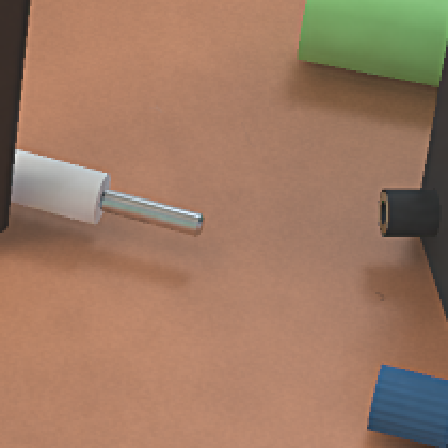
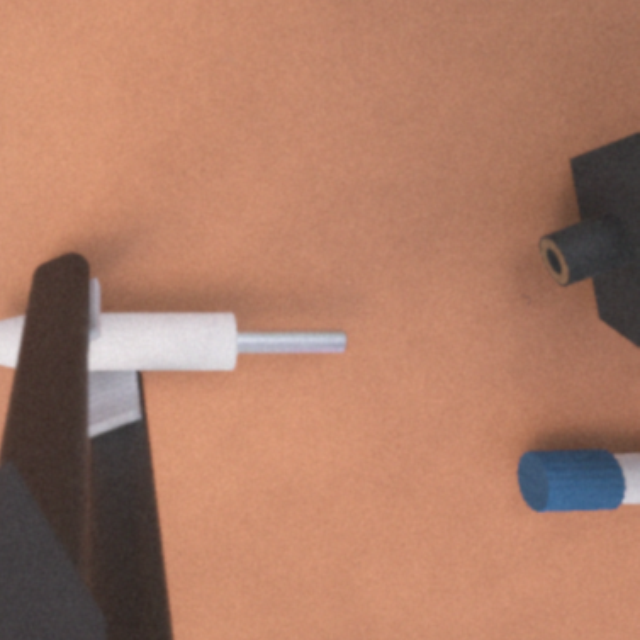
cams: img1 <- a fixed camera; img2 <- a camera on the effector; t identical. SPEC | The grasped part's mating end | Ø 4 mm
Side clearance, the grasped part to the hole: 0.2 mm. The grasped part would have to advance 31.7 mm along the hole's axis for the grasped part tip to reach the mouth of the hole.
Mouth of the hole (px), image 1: (383, 212)
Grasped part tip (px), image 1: (202, 226)
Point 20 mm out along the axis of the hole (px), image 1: (269, 211)
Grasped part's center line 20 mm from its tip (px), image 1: (91, 196)
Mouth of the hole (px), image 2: (554, 261)
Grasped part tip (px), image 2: (345, 340)
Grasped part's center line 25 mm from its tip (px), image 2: (187, 341)
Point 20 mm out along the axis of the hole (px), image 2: (420, 310)
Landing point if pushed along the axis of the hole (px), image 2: (548, 265)
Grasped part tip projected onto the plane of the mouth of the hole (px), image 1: (383, 227)
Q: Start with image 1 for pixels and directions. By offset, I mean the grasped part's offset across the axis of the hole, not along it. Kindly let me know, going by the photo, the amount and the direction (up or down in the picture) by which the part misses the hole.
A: Down, 2.6 mm
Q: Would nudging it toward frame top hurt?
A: No
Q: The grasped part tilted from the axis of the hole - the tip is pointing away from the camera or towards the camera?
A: Towards
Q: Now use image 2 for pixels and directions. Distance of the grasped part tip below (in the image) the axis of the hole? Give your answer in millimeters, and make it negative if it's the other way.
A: 0.3
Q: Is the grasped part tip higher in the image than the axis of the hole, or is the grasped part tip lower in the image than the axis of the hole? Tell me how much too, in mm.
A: 0.3 mm lower
